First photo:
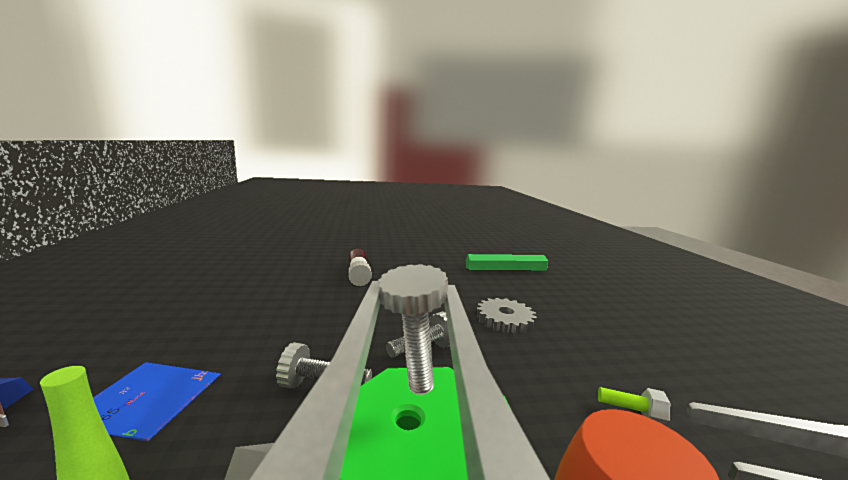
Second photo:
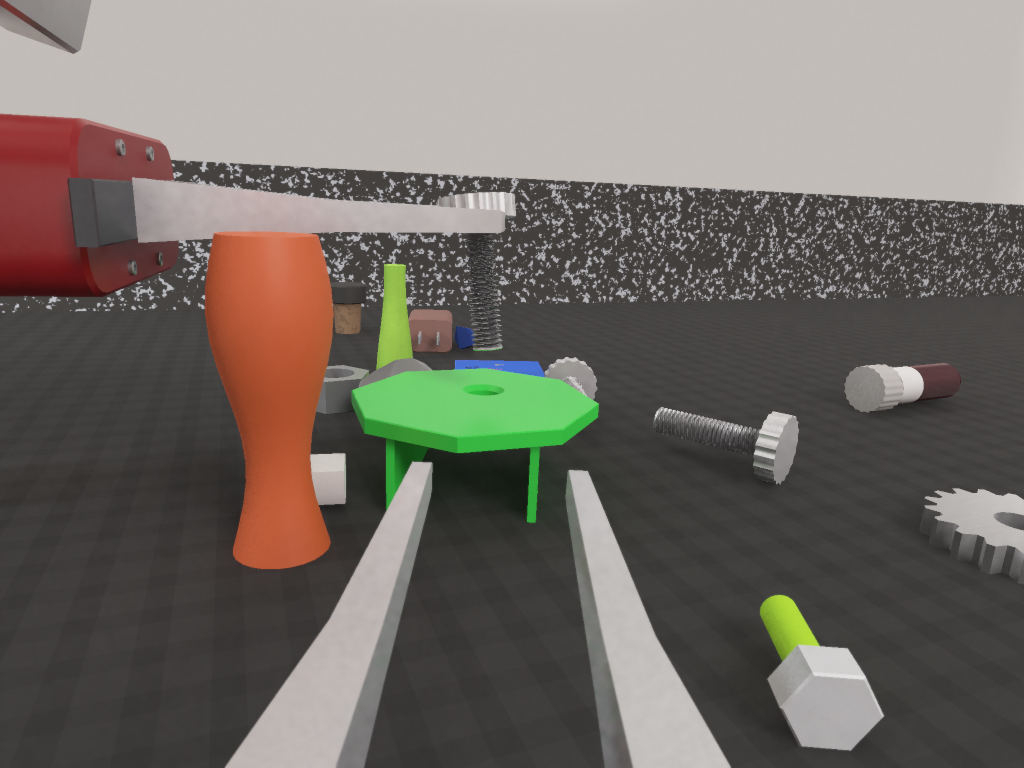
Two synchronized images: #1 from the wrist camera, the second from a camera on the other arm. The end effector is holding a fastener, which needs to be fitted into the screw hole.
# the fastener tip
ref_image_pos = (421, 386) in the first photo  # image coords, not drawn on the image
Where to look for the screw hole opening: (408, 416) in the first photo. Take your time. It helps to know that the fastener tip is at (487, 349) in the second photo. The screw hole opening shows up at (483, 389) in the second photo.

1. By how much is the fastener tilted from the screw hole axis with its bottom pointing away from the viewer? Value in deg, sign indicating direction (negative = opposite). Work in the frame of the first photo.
+5
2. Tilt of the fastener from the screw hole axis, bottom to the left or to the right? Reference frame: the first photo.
Right
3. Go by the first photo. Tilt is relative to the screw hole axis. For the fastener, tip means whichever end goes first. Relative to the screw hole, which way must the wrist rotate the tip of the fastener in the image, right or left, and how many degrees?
Left, 7 degrees
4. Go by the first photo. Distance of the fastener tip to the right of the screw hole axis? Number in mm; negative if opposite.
+5
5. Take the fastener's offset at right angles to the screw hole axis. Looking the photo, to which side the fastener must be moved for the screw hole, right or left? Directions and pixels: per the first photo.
Left
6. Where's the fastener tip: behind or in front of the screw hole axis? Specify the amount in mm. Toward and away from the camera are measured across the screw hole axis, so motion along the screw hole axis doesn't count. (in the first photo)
0 mm
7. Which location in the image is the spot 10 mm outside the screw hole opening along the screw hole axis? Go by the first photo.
(409, 399)
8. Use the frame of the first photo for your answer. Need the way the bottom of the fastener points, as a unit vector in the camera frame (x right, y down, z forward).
[0.06, 0.93, 0.37]
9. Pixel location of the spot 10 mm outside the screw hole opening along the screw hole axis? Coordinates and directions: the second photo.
(484, 365)
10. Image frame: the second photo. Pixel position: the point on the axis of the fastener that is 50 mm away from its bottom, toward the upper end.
(477, 216)
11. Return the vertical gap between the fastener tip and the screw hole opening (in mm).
18 mm
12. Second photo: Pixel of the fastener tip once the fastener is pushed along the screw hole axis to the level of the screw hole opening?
(486, 393)
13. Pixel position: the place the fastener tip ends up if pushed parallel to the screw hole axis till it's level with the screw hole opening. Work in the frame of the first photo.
(419, 416)
